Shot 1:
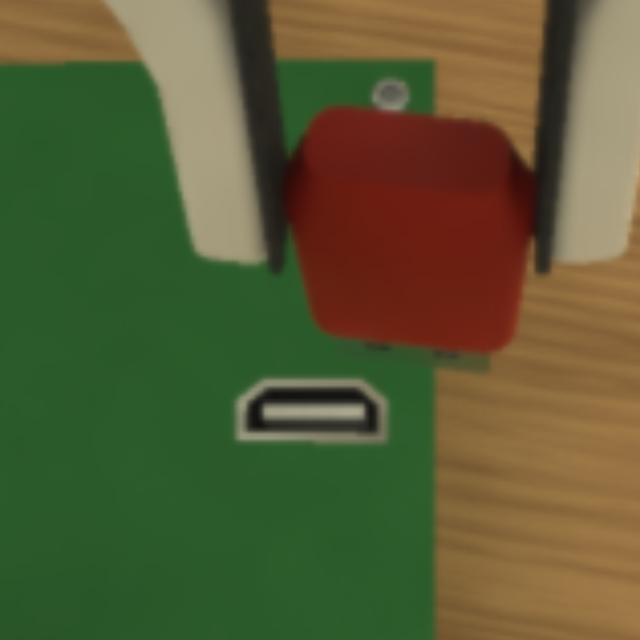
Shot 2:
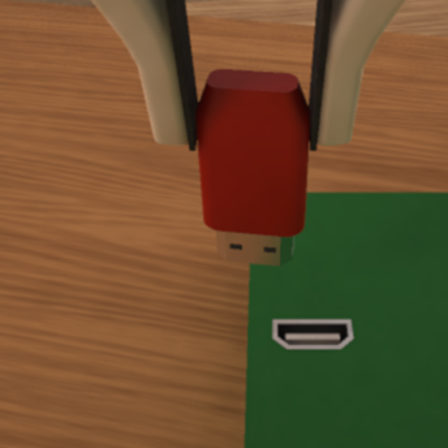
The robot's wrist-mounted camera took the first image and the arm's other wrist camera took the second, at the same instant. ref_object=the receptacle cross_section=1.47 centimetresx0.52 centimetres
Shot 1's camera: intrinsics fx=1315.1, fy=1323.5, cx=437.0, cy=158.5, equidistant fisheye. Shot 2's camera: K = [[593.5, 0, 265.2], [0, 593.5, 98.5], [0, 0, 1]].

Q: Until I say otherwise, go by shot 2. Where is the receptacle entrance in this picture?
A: (312,334)
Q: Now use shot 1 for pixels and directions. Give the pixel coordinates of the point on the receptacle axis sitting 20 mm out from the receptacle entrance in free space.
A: (293,354)
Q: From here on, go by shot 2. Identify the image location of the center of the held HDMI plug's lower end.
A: (254,255)
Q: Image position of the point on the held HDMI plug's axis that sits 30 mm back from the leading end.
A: (253,124)
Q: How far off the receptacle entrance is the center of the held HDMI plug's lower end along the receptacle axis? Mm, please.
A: 23.4 mm
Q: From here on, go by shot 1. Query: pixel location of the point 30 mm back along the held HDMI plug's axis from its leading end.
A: (409,203)
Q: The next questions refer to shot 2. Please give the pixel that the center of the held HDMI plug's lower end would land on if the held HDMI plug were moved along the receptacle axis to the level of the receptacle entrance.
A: (255,334)
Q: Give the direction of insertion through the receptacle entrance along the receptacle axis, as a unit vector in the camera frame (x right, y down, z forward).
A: [0.00, 0.85, 0.53]
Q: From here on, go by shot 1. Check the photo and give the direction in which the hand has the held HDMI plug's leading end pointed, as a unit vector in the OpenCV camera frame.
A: [0.00, 0.46, 0.89]
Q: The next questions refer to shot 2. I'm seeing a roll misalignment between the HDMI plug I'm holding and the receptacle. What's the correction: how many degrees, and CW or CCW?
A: 7.0° CCW
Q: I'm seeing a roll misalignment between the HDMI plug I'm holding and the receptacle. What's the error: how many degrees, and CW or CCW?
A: 7.0° CW
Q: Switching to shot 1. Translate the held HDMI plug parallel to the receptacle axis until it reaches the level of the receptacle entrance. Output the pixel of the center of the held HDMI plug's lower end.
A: (419,409)
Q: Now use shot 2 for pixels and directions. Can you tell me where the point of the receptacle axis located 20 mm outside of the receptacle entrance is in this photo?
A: (317,267)
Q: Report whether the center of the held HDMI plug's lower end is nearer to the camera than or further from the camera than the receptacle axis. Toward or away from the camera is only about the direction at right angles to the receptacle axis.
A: Nearer
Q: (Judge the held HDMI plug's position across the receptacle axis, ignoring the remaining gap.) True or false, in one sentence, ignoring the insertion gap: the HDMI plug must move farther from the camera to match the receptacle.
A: True, it must move farther from the camera.
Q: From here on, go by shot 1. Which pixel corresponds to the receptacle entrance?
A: (312,409)
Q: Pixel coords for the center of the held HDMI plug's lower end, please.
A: (416,343)
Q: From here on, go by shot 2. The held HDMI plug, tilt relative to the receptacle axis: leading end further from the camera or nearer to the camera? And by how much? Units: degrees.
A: Further, 1.4 deg
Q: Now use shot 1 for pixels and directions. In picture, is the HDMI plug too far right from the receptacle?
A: Yes
